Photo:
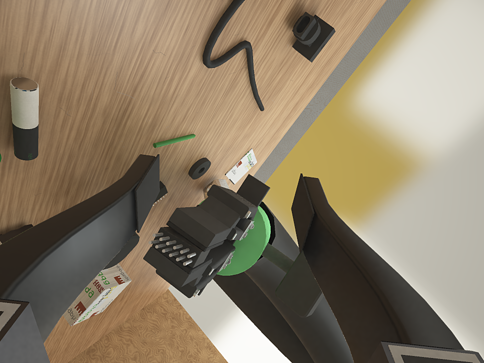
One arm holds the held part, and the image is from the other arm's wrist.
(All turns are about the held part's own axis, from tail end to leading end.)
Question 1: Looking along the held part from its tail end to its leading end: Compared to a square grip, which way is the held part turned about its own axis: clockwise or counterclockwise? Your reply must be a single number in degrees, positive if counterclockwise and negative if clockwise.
-5.0

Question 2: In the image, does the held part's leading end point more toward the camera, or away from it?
Toward

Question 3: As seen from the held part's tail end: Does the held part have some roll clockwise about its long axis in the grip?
Yes
